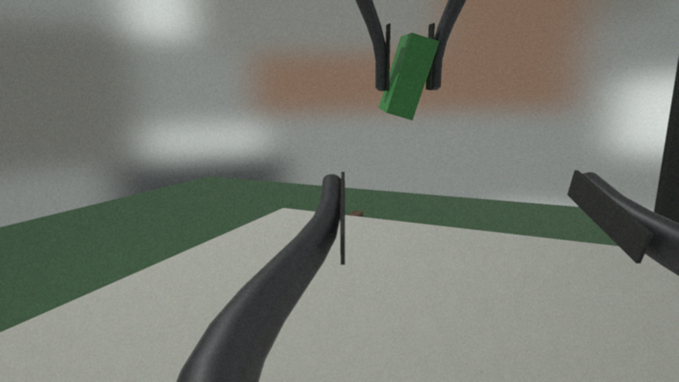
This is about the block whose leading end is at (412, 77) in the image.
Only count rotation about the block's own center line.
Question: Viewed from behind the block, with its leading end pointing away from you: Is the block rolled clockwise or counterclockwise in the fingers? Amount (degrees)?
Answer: Counterclockwise, 17.0°
